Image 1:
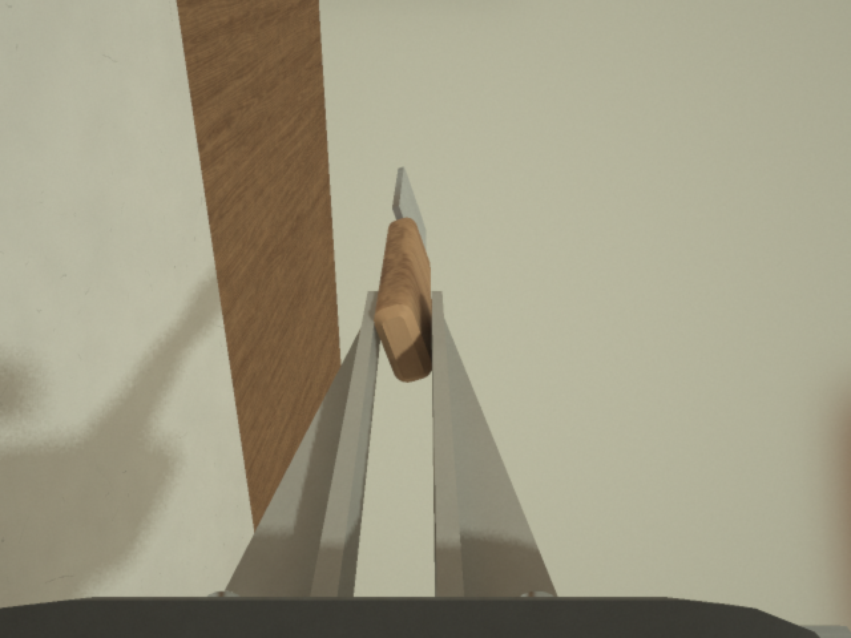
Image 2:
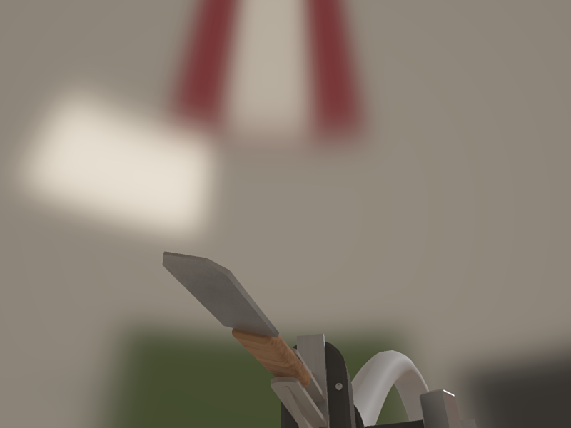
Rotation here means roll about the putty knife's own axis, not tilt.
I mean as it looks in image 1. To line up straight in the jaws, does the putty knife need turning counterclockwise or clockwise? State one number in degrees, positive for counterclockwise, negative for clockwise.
-19
